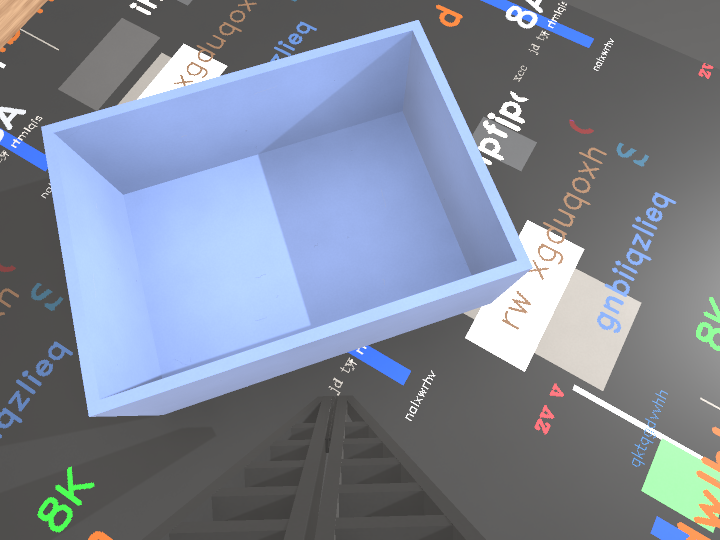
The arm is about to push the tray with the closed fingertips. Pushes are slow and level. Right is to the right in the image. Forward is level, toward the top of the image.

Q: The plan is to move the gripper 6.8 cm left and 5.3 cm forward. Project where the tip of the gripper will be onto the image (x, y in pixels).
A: (153, 255)

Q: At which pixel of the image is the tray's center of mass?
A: (289, 229)

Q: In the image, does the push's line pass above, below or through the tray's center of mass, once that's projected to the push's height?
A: Below it

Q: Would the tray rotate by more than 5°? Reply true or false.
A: true

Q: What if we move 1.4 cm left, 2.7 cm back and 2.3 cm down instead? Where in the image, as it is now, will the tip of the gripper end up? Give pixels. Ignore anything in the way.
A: (300, 479)

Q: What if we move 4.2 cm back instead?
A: (333, 539)

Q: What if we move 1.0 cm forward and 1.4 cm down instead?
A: (338, 375)

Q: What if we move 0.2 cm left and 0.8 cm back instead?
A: (329, 425)

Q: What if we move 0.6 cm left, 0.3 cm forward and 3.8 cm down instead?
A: (325, 394)
